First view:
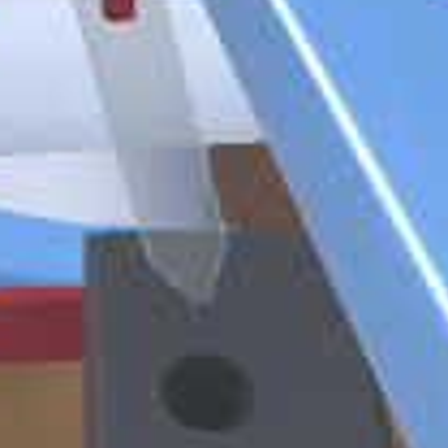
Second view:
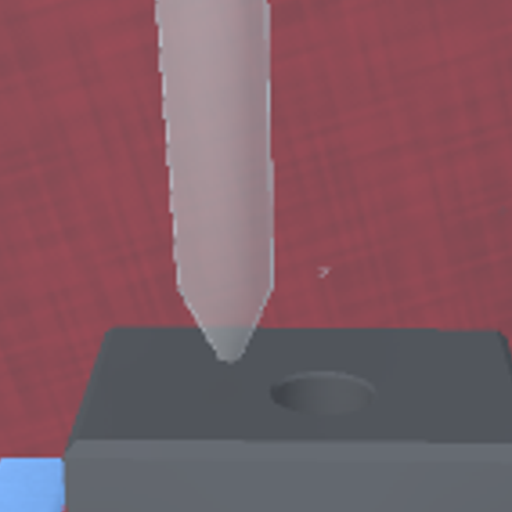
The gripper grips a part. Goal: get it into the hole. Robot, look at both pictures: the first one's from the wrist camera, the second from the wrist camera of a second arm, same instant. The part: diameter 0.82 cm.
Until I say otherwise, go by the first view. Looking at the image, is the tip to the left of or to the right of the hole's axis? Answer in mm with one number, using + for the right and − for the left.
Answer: -1.2

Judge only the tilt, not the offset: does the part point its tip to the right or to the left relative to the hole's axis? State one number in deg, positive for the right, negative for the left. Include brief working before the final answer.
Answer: Tip at (201,296)
30 mm back along its center line: (137,68)
If it were straight, that would be at (211,63)
The difference has a component of 73.4 px to the left
At about 10.75 px/mm, that's 73.4 / 10.75 = 6.8 mm
Its rear end leans asin(6.8 / 30) = 13° that way, so its tip points to the right
Final answer: 13

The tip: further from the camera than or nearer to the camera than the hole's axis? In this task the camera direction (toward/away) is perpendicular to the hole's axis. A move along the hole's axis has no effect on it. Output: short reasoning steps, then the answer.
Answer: The first view: tip at (201,296), hole at (208,389)
The second view: tip at (229,354), hole at (323,392)
Let g be the gap along the axis, d the offset away from the first view's camera, and s the offset to the right in the first view
s ≈ -1.2 mm
In the first view it looks 8.6 mm out along the axis: 0.64 g + 0.77 d = 8.6
In the second view it looks 3.2 mm out along the axis: 0.92 g + 0.05 d + 0.4 s = 3.2
Solving: g = 3.6 mm, d = 8.2 mm
Final answer: further
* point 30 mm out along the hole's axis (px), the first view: (220,156)
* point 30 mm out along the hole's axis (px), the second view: (328,43)
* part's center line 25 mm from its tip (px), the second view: (216,85)
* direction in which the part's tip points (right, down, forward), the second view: [0.00, 0.74, 0.68]
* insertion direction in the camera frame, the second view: [-0.01, 0.87, 0.49]
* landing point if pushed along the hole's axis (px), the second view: (230,391)
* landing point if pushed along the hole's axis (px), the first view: (200,321)

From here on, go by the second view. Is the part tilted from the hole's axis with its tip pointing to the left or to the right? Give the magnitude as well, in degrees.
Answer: right, 1°

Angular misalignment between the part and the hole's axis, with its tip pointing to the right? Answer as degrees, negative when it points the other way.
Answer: 1

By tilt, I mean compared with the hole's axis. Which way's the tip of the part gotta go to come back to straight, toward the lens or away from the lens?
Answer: Toward

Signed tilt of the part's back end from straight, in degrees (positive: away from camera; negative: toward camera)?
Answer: -13°
